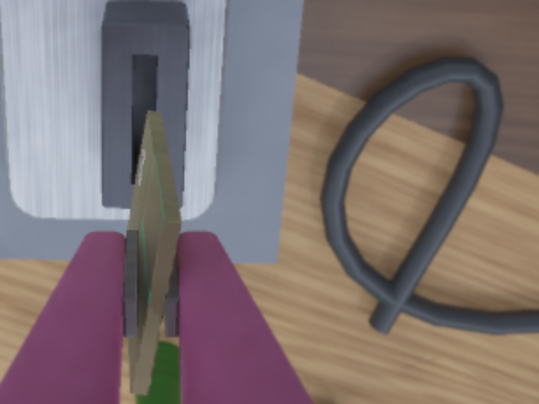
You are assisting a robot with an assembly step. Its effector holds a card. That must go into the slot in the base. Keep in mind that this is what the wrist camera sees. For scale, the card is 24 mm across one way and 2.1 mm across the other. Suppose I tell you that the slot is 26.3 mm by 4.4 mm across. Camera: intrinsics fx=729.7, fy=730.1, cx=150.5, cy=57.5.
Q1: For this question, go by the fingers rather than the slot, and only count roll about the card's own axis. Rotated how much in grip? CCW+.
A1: -9°

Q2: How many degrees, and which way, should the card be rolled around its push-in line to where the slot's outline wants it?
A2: 8° counterclockwise.

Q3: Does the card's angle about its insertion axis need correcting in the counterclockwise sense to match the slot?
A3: Yes.

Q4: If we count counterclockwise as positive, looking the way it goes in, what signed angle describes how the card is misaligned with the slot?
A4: -8°

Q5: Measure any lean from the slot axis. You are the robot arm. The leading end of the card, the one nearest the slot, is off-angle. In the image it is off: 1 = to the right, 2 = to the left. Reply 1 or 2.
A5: 2

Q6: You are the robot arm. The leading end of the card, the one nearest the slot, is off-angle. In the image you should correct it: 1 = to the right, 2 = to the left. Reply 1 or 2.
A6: 1

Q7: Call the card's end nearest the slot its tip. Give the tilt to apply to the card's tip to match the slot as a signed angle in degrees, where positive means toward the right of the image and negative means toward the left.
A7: +3°

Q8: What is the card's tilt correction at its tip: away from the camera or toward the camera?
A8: The tip needs 3° toward the camera.
